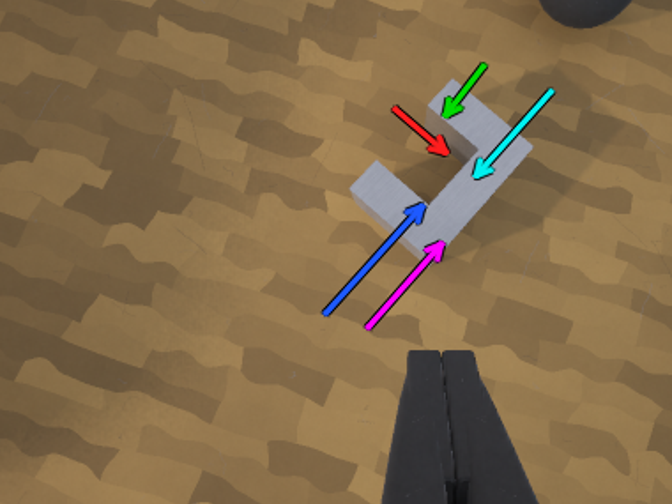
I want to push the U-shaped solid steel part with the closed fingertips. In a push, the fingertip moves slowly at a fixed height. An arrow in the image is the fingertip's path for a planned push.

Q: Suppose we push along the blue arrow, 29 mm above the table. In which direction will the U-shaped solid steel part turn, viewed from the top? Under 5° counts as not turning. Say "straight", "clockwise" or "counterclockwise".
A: straight
